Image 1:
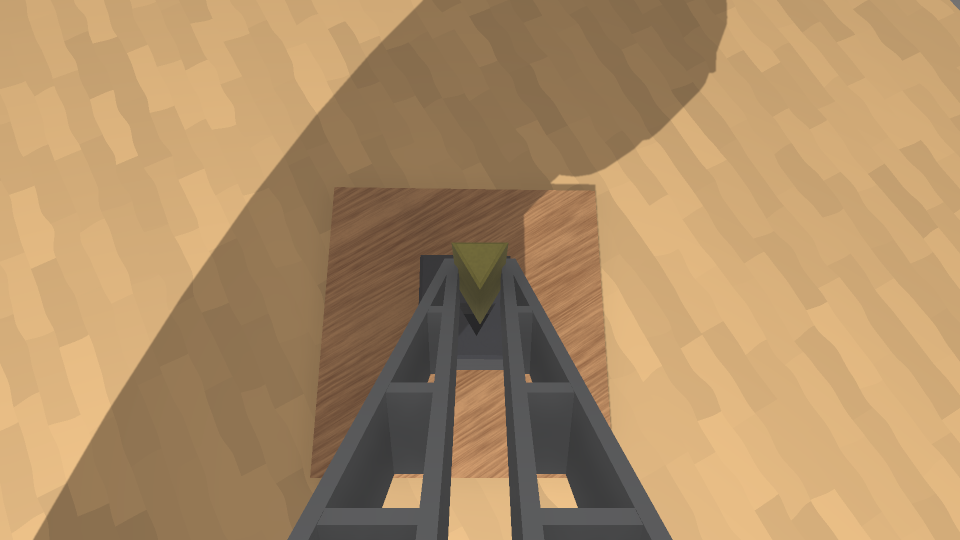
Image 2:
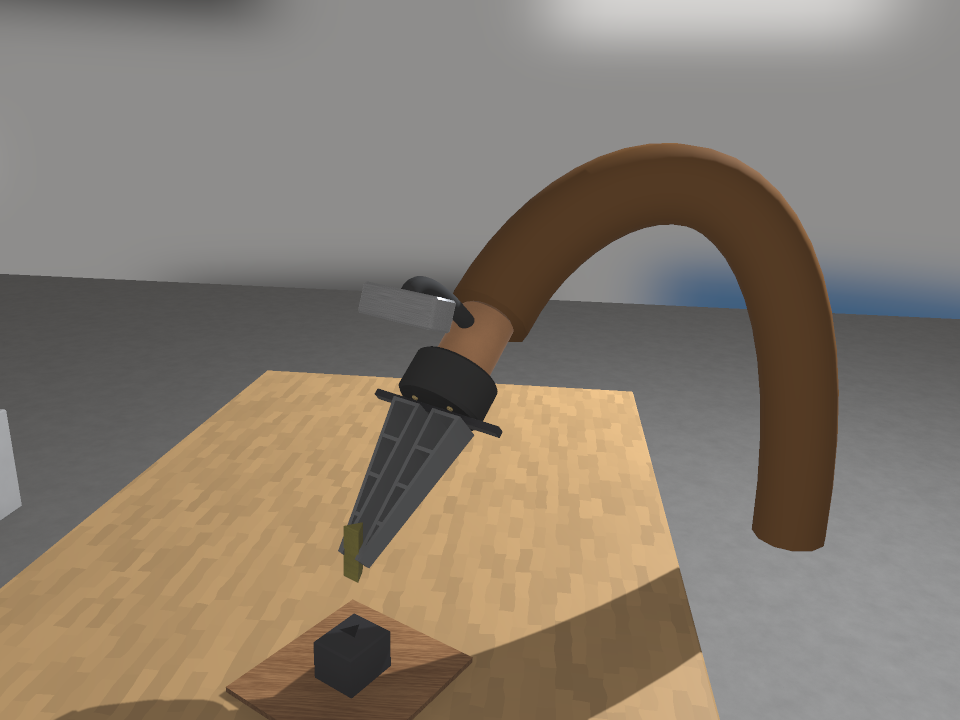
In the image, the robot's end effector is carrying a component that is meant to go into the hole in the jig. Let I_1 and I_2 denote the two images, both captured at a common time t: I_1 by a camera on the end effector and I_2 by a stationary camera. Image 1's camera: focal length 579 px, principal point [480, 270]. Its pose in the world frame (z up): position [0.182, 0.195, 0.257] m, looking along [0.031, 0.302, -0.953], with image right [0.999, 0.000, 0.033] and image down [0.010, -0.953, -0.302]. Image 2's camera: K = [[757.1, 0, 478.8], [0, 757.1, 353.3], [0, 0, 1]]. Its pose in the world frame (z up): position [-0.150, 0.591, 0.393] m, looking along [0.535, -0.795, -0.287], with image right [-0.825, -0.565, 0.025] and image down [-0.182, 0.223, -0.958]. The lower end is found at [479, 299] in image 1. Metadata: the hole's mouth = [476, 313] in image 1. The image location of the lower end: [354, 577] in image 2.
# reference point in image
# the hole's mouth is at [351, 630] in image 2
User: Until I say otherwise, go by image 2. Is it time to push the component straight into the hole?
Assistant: Not yet. Shift the component 3.6 mm to the left and 3.7 mm nearer to the camera. Then slide it straight in.

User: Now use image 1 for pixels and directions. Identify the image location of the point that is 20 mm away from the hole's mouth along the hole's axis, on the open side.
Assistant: [477, 301]

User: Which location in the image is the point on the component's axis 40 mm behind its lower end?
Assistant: [479, 259]

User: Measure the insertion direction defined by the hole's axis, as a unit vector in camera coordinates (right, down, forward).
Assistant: [-0.03, 0.30, 0.95]

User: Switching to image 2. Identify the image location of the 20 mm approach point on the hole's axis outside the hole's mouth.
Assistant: [350, 606]

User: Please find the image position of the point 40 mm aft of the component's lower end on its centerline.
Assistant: [354, 528]

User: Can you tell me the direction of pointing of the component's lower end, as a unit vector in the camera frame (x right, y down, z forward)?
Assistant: [-0.05, 0.95, 0.30]

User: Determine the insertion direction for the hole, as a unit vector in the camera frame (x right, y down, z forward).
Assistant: [-0.03, 0.96, 0.29]

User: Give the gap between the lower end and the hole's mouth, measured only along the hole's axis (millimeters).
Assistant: 41.9 mm

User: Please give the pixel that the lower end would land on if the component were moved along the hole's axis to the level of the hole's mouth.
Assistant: [356, 626]

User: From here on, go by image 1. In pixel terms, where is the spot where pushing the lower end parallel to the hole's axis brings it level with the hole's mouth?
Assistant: [476, 326]

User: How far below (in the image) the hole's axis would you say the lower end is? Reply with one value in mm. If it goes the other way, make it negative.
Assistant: +5.1
